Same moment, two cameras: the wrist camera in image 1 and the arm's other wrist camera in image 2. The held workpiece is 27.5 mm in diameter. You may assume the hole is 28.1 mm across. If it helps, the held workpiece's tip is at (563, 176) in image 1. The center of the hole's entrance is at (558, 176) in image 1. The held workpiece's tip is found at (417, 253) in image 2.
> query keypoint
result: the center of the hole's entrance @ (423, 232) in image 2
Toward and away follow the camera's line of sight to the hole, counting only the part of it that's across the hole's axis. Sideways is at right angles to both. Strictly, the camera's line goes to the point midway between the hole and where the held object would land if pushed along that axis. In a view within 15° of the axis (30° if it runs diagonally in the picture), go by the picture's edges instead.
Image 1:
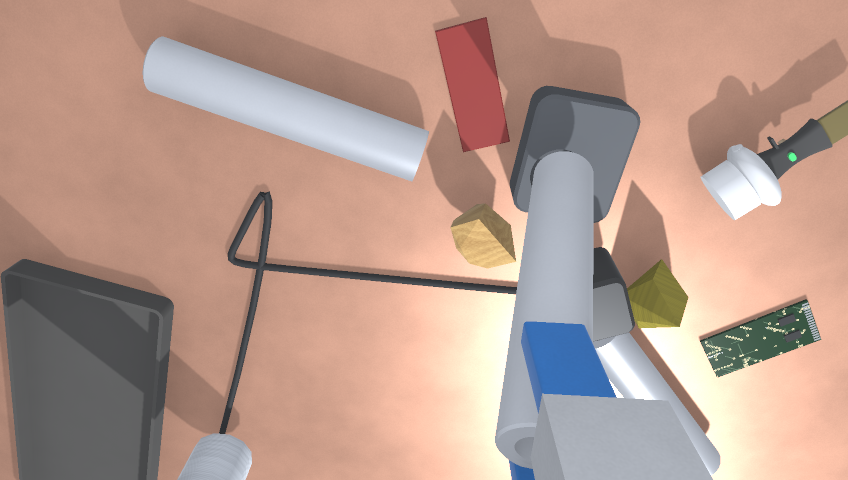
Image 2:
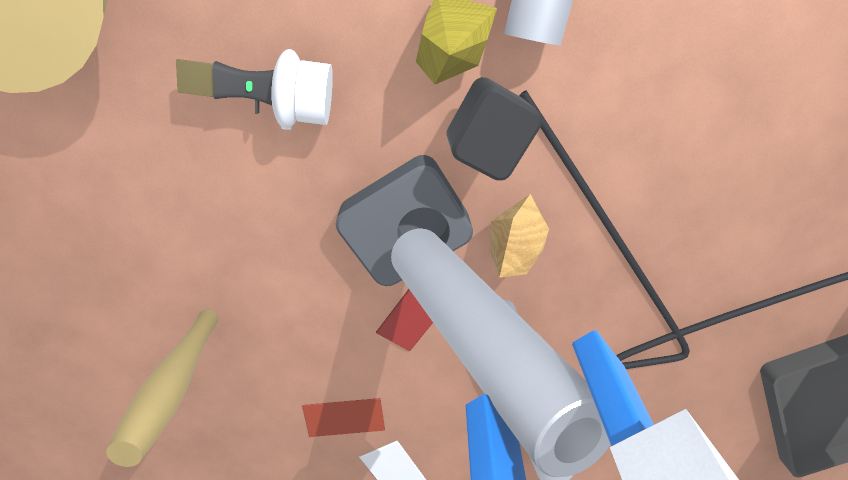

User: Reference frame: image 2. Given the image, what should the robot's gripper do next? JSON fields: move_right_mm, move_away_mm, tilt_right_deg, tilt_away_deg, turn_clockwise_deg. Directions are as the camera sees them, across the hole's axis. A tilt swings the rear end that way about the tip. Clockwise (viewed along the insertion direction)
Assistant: {"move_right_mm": 4.2, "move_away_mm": -4.6, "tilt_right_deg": -18, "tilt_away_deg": 1, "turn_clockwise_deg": 0}
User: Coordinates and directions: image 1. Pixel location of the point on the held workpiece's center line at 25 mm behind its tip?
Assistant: (560, 208)
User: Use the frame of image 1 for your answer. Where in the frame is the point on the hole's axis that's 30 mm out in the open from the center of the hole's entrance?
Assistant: (569, 199)
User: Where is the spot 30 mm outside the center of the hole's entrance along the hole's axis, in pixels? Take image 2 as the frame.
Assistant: (425, 256)
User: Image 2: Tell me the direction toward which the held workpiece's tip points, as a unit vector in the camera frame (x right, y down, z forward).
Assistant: [-0.34, -0.36, 0.87]
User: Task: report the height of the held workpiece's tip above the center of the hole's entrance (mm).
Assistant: 17 mm
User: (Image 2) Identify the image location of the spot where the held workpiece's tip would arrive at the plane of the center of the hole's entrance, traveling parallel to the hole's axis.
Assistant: (416, 240)
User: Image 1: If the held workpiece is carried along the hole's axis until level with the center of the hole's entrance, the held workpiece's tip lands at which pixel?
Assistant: (557, 164)
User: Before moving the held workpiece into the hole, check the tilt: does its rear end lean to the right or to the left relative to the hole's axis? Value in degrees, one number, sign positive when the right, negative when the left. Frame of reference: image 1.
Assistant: -17
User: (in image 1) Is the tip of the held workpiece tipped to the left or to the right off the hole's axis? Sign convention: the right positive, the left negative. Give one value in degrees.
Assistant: 17
